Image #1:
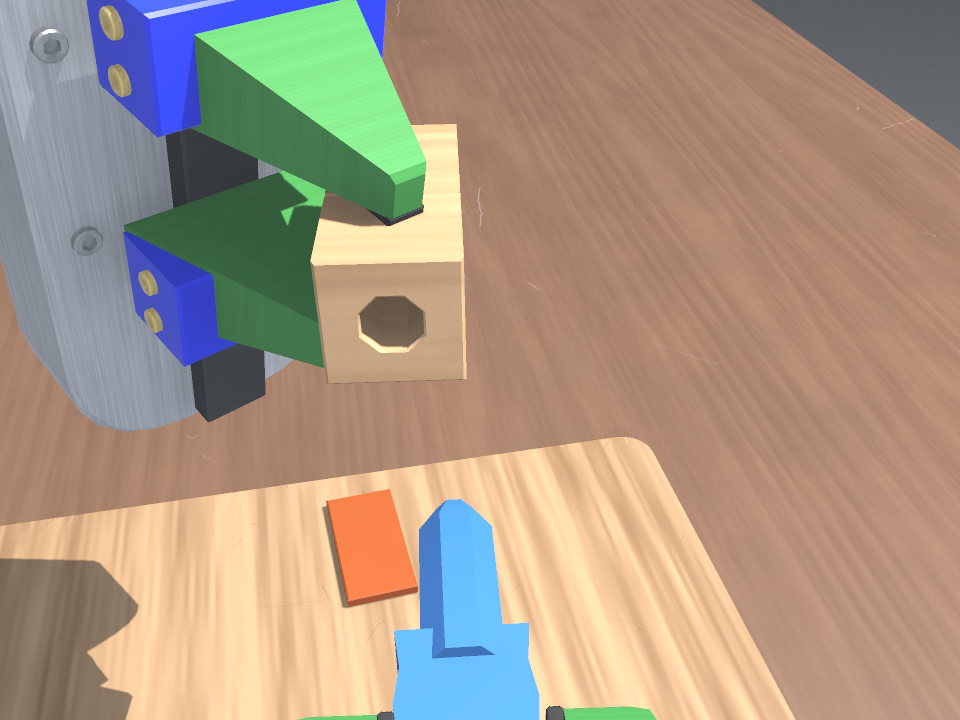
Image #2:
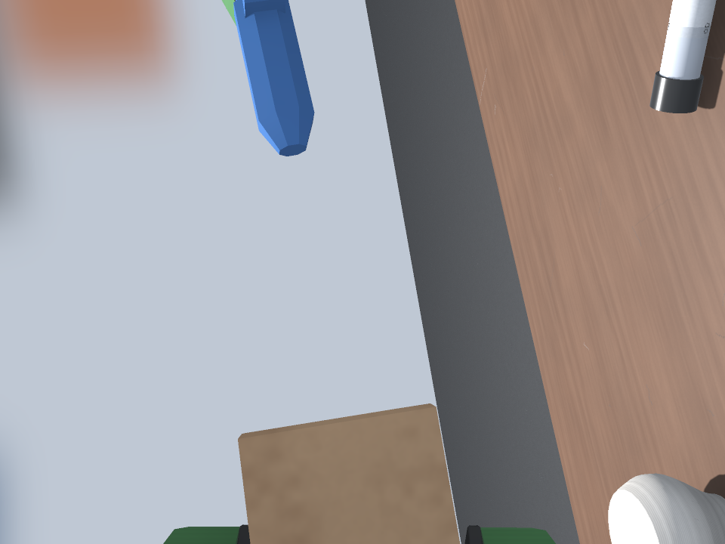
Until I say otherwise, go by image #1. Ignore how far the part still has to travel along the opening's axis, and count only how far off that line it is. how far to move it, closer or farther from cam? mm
closer, 1 mm
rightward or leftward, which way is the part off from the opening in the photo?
rightward
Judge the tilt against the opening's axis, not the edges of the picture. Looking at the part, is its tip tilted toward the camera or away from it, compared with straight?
away
